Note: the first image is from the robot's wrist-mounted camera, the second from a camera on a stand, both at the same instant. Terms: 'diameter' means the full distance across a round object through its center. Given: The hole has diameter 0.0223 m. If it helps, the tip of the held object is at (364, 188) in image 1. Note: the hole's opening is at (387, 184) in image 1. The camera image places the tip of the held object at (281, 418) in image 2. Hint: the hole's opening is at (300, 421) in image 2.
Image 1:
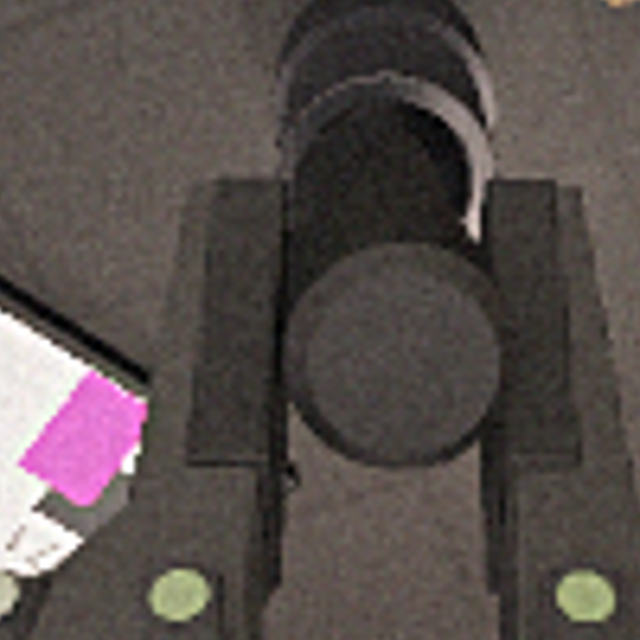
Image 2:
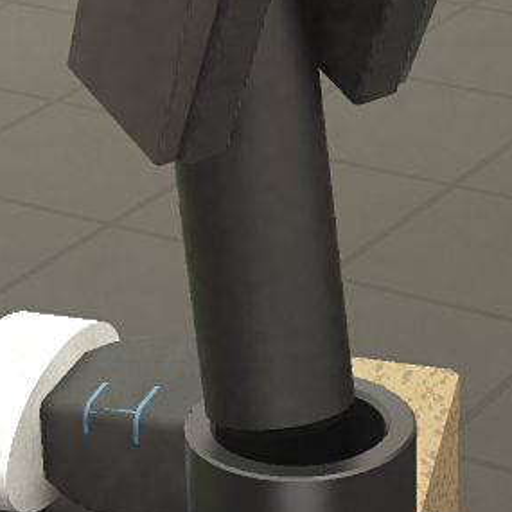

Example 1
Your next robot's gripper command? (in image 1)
Tilt the held object's tail end 2.2 deg to the left and 10.4 deg away from the viewer, pivoting on its tip. Move the held object 3.1 mm to the right. Then push it straight in.
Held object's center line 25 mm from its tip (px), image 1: (371, 223)
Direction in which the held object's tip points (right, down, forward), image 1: [-0.05, -0.25, 0.97]
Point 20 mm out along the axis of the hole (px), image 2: (297, 282)
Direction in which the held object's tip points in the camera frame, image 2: [0.11, 0.96, 0.27]
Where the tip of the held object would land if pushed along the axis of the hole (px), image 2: (282, 429)
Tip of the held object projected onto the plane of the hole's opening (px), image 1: (364, 184)
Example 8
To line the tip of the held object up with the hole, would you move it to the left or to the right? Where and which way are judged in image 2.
Right
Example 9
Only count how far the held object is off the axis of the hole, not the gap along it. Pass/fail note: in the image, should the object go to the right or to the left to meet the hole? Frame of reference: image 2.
To the right
